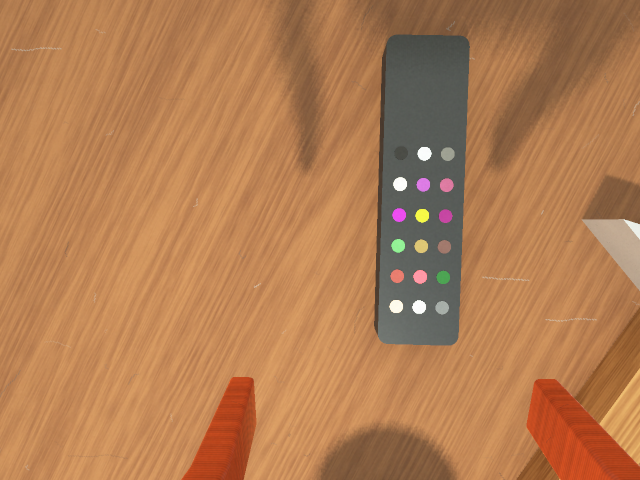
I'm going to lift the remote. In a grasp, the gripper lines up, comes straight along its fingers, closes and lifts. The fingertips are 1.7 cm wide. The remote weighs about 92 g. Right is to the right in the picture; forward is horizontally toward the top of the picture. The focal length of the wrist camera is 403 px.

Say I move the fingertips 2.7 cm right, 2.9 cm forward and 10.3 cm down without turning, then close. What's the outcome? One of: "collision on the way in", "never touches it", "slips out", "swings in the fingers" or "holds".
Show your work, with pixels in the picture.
Open fingertips: [338, 266] and [485, 266]
Their height above the table: 1.0 cm
Way in: clear.
The fingers overlap it by 0.9 cm from their tips.
Width at the pads: 4.2 cm
Once gripped, the pads press on it head-on.
Weight: about 92 g
Center of mass: [419, 193]
The pads can hold that.
Answer: holds
